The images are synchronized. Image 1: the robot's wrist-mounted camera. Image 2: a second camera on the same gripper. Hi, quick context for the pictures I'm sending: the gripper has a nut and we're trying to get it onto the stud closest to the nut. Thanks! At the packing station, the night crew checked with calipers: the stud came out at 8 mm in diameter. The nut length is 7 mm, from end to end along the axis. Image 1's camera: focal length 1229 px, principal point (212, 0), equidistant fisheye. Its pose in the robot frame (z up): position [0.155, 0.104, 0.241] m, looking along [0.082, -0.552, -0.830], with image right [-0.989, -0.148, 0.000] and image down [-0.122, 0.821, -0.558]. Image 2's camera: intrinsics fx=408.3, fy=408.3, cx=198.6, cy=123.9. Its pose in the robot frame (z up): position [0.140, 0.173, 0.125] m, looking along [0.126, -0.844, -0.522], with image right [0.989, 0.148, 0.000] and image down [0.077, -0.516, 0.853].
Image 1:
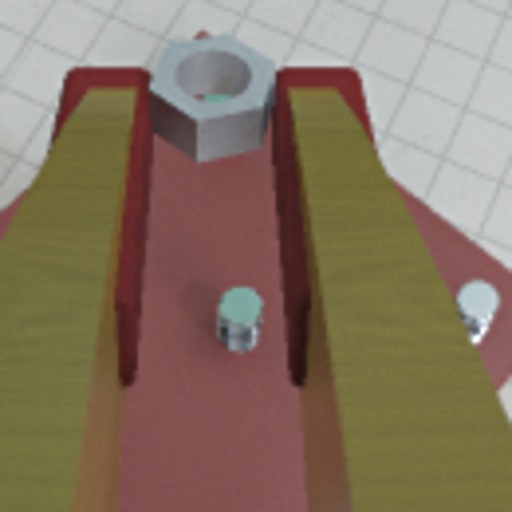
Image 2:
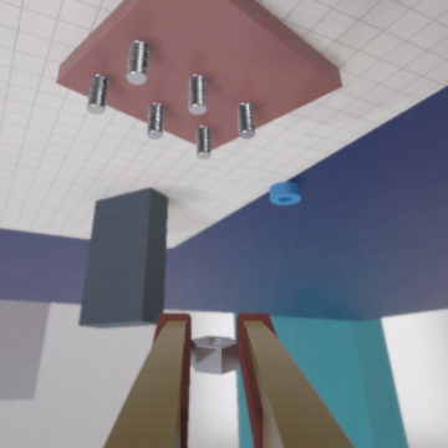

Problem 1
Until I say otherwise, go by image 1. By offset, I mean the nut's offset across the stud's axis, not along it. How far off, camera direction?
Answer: 9.2 mm too close to the camera.
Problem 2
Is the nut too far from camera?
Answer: No
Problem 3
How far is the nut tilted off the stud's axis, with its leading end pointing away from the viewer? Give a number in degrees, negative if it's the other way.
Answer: -17
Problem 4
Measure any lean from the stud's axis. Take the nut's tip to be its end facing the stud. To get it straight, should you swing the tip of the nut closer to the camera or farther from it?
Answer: farther
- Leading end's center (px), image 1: (212, 119)
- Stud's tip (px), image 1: (241, 305)
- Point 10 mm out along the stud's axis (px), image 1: (242, 286)
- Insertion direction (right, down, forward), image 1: [0.00, 0.56, 0.83]
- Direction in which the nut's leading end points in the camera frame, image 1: [-0.01, 0.78, 0.63]
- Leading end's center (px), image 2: (214, 341)
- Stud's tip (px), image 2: (197, 110)
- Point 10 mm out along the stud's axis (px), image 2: (197, 130)
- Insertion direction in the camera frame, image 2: [0.00, -0.85, 0.52]
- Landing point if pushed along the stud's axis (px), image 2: (210, 98)
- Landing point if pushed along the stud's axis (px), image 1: (212, 352)
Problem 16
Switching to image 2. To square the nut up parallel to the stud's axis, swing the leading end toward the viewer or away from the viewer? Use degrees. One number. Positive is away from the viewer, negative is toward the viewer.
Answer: 17
